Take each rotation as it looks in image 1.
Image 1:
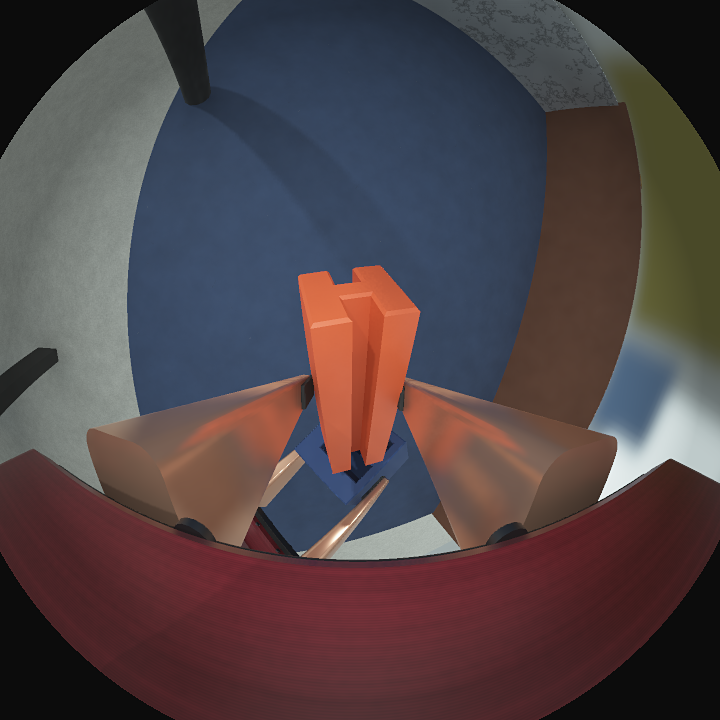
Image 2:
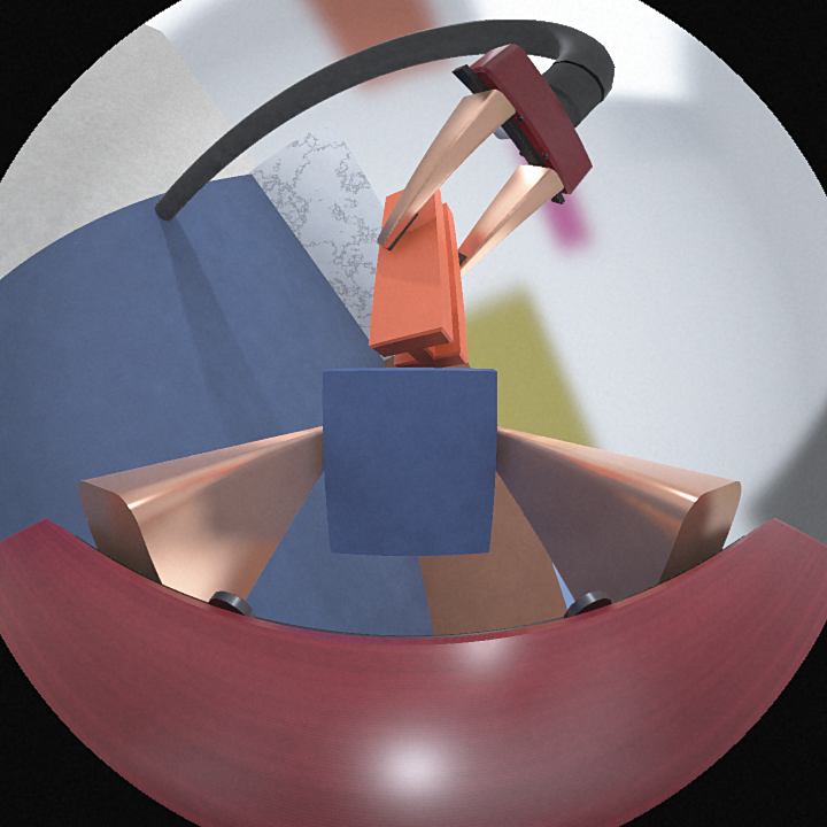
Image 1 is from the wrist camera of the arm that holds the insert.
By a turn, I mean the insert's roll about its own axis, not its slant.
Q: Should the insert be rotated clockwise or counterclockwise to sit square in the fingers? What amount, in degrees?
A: clockwise, 16.8°
